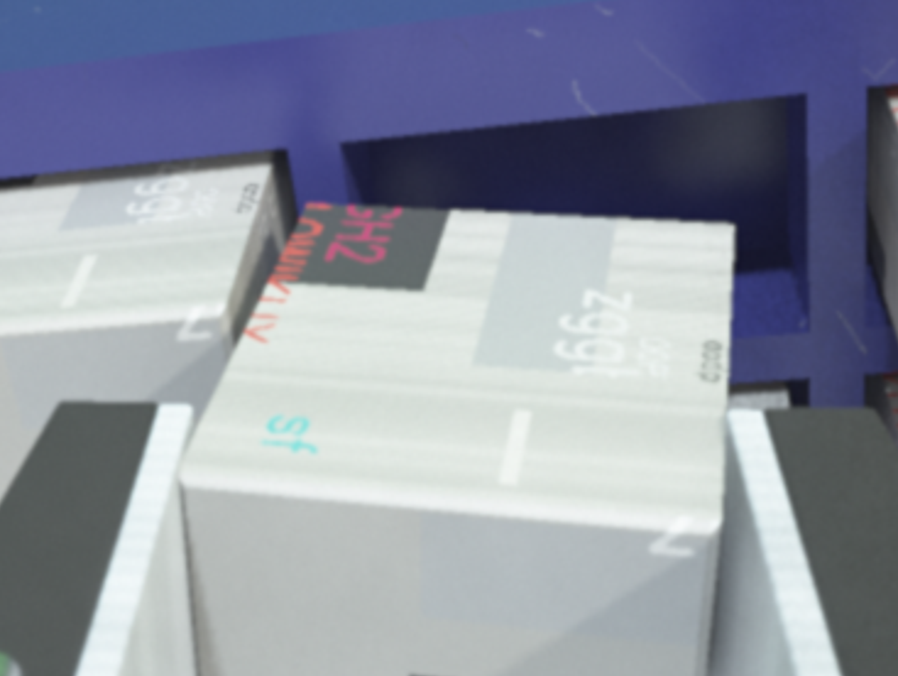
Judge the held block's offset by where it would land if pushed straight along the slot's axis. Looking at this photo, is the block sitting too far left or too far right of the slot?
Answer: It's sitting too far left.
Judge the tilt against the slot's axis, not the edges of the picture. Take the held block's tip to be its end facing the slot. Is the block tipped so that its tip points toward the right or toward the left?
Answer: Its tip points toward the right.
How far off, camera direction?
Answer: 2.8 mm too far from the camera.
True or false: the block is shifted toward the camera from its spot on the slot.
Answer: False
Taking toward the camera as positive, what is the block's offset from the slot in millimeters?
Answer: -2.8 mm
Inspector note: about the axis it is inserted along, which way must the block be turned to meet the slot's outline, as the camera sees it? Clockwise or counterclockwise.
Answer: counterclockwise
